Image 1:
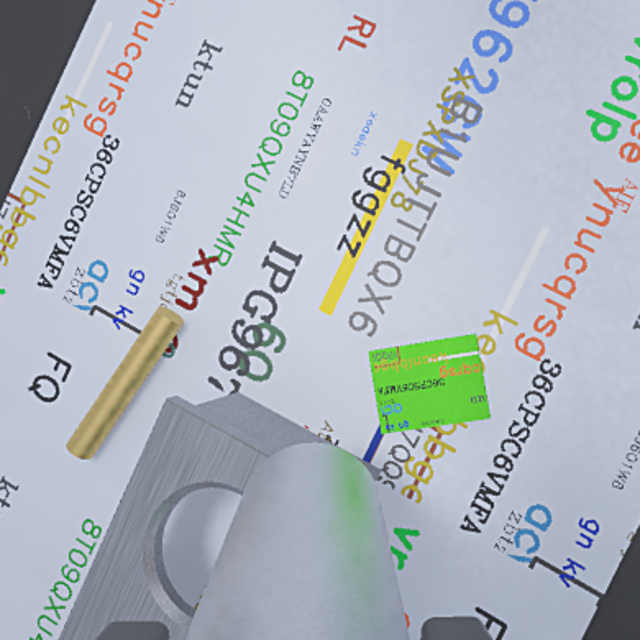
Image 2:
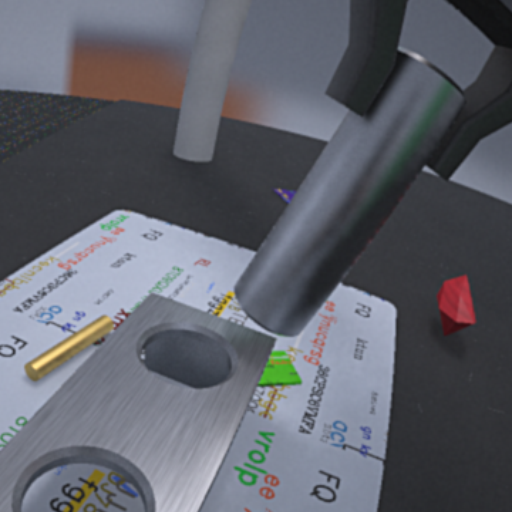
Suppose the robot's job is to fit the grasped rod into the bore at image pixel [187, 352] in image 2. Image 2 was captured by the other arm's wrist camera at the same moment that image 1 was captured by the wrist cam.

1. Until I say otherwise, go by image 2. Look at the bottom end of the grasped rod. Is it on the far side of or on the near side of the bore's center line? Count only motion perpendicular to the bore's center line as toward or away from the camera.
Far side

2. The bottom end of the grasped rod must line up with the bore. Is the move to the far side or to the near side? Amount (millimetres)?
Near side, 24.5 mm

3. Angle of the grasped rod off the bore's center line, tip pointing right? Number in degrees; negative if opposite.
-18

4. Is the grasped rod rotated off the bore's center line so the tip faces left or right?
Left
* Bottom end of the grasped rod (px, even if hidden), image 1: (311, 510)
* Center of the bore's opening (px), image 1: (211, 558)
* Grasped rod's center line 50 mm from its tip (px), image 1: (303, 601)
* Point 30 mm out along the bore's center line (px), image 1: (144, 606)
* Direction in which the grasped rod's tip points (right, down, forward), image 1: [-0.11, 0.03, 0.99]
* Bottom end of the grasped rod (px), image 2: (265, 311)
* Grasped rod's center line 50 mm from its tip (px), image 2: (339, 207)
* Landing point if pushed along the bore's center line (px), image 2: (258, 333)
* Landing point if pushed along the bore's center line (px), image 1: (326, 498)

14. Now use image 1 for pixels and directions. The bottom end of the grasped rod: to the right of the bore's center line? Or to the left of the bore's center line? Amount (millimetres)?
Right, 30.3 mm

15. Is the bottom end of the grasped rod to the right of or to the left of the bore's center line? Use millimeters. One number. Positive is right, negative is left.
30.3
